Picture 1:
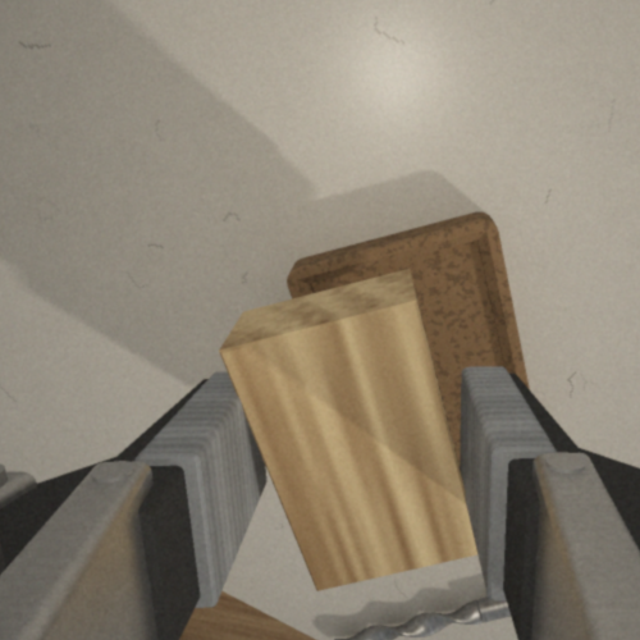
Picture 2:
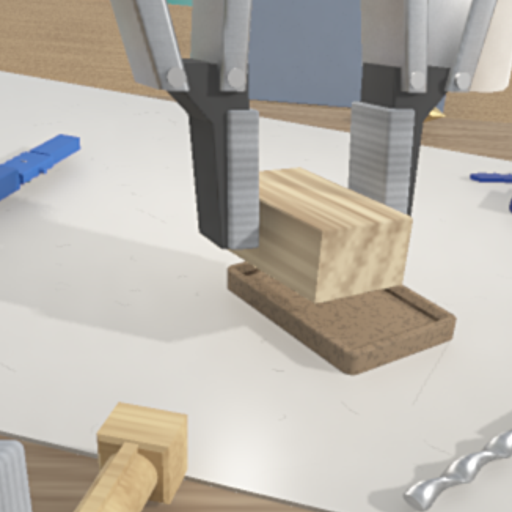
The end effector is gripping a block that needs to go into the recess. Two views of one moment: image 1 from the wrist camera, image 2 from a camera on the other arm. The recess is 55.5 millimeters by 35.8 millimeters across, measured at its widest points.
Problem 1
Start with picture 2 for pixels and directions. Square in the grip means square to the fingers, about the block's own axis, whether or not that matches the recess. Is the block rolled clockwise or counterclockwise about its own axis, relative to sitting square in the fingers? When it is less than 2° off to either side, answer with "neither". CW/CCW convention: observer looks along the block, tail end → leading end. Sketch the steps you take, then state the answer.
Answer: Across its leading end, its midline runs from [260, 270] to [344, 255]
Square in the fingers, that would run from [254, 265] to [350, 259]
So it's rolled about 13° counterclockwise
Answer: Counterclockwise
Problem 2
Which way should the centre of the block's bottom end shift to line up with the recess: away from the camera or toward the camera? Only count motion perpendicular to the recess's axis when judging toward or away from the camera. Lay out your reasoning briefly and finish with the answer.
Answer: Picture 2: leading end at [303, 262], recess at [339, 291]
Picture 1: leading end at [363, 408], recess at [425, 380]
Let g be the gap along the axis, d the offset away from picture 2's camera, and s the offset to the right in picture 2
s ≈ -11.7 mm
In picture 2 it looks 7.2 mm out along the axis: 0.9 g + 0.44 d + 0.01 s = 7.2
In picture 1 it looks 4.6 mm out along the axis: 0.48 g - 0.75 d + 0.46 s = 4.6
Solving: g = 11.1 mm, d = -6.2 mm
Answer: Away
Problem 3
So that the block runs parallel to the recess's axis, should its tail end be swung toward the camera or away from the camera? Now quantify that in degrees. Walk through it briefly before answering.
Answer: If it were straight, the block would be seen about 65° from end-on
It's seen about 69° from end-on
Its tail end leans 69 - 65 = 4° away from the camera, so its leading end points toward the camera
Answer: 4° toward
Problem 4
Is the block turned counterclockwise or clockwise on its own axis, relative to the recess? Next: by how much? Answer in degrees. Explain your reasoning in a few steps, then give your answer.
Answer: Across its leading end, its midline runs from [260, 270] to [344, 255]
Matched to the recess, that would run from [260, 270] to [343, 255]
So it's rolled about 1° clockwise
Answer: 1° clockwise
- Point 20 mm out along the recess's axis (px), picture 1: [429, 430]
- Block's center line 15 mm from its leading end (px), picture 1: [361, 446]
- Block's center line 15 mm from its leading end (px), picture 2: [308, 213]
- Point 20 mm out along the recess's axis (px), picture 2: [346, 231]
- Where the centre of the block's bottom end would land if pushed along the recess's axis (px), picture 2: [300, 296]
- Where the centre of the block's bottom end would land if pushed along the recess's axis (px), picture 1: [366, 381]
